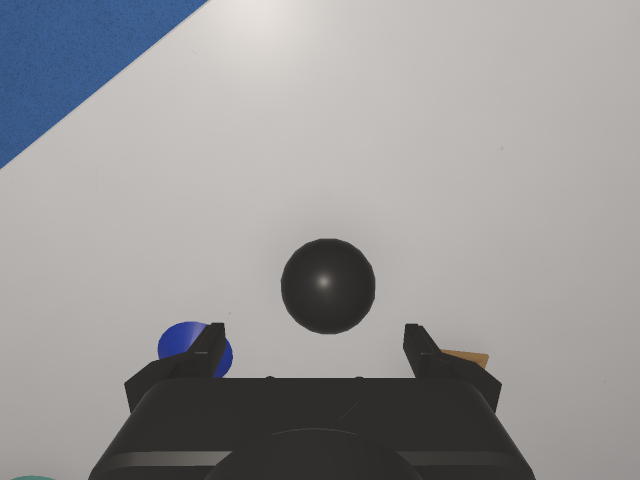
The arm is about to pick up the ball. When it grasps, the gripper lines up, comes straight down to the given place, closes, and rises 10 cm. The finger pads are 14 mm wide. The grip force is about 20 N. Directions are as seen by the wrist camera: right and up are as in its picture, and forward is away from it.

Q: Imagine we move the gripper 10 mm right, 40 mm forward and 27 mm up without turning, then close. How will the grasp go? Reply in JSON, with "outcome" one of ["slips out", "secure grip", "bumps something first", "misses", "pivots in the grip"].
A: {"outcome": "secure grip"}

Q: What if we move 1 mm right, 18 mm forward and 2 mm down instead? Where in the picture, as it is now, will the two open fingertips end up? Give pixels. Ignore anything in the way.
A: [235, 329] and [396, 329]

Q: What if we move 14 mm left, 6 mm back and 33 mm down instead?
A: [196, 400] and [381, 401]
